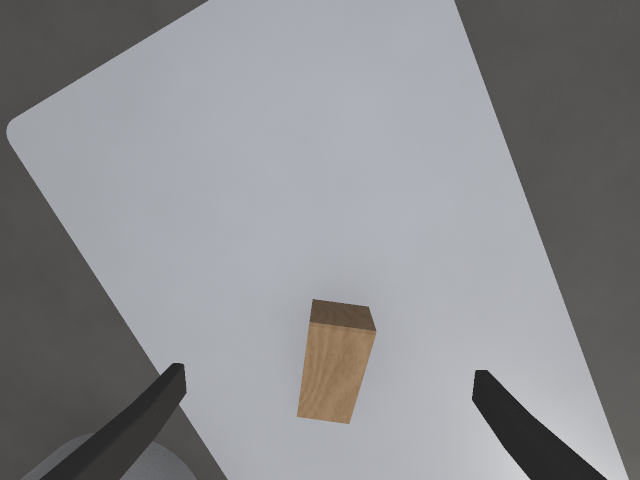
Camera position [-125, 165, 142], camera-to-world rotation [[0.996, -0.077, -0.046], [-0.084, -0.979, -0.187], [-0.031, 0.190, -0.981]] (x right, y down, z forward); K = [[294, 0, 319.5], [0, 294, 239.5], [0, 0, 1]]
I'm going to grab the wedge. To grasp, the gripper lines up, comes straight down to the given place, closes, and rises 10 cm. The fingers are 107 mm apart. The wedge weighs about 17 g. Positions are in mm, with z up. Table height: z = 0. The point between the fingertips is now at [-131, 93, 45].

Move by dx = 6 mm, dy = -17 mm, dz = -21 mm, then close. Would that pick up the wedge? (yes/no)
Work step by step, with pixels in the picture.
Open fingertips: [226, 380] and [464, 386]
Their height above the table: 24 mm
Way in: clear.
Between the pads: nothing. They close 5 mm short of it.
Answer: no

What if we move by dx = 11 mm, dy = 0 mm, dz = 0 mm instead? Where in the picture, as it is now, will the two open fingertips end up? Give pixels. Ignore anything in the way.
[215, 377] and [505, 383]
